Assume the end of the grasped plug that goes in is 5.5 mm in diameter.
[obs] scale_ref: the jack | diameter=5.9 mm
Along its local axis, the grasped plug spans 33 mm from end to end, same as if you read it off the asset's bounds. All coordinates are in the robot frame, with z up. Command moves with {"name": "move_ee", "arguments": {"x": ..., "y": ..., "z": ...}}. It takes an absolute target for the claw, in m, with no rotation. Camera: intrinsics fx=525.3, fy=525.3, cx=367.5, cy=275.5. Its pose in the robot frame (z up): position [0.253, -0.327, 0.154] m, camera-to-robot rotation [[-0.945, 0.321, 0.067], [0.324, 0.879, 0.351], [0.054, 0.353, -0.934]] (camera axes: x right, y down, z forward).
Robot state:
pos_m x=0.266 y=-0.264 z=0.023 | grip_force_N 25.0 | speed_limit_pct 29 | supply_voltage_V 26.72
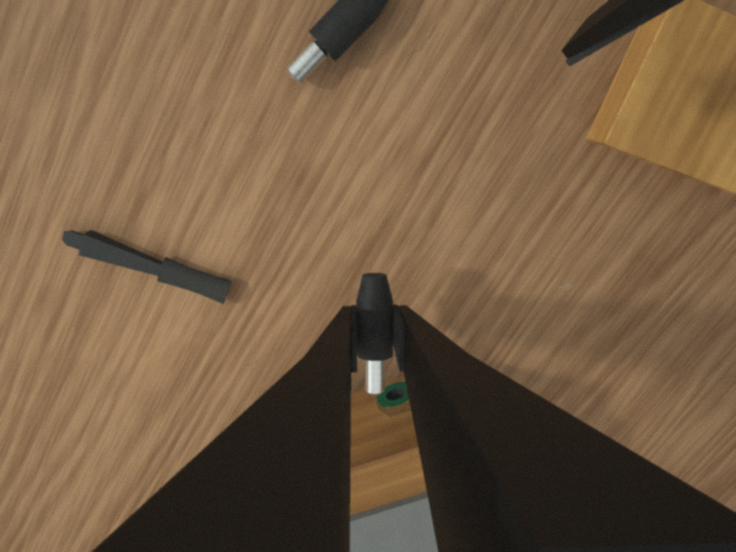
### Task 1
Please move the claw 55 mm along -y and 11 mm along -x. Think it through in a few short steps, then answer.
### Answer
Now at x=0.266 y=-0.264 z=0.023
Move by x=-0.011 y=-0.055 z=0.000
x: 0.266 - 0.011 = 0.255
y: -0.264 - 0.055 = -0.319
z: 0.023 + 0.000 = 0.023
Answer: {"name": "move_ee", "arguments": {"x": 0.255, "y": -0.319, "z": 0.023}}

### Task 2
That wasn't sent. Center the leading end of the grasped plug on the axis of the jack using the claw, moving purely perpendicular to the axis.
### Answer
{"name": "move_ee", "arguments": {"x": 0.262, "y": -0.264, "z": 0.017}}

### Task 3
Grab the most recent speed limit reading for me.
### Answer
29%
